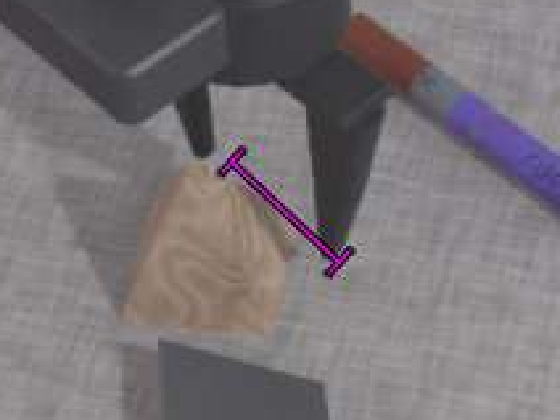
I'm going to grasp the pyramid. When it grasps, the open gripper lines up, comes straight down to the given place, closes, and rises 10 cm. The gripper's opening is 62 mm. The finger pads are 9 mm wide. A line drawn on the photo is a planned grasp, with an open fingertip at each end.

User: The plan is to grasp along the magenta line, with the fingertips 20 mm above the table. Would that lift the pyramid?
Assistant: No.
